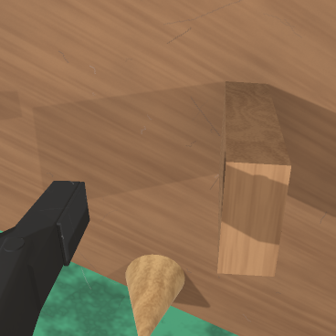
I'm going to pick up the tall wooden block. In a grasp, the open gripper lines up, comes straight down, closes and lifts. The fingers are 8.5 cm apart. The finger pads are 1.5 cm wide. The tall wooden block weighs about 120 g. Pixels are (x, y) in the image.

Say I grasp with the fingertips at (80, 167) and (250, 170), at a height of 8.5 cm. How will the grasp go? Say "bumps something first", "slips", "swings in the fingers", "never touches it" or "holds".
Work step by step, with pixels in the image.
Way in: a finger hits the tall wooden block at (254, 182).
Answer: bumps something first
